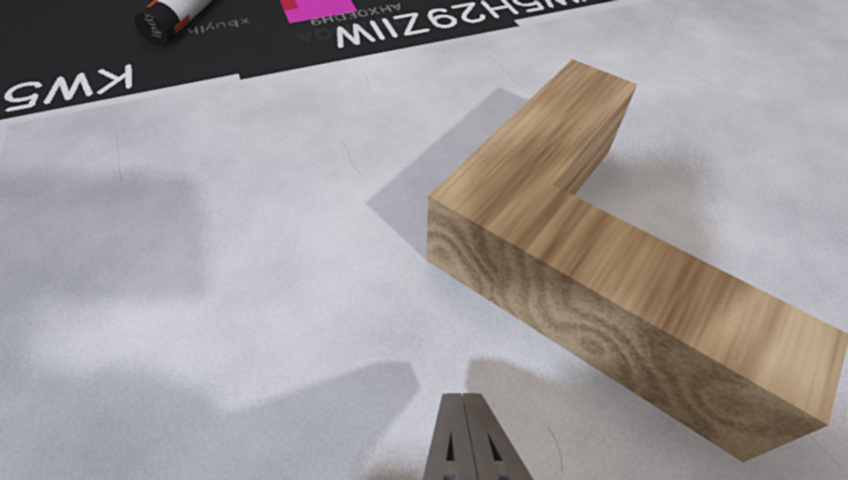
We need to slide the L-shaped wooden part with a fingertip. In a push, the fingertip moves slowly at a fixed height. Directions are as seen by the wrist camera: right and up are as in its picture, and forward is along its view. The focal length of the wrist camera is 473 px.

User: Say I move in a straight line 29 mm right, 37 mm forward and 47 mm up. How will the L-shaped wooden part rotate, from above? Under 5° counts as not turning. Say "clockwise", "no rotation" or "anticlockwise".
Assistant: clockwise
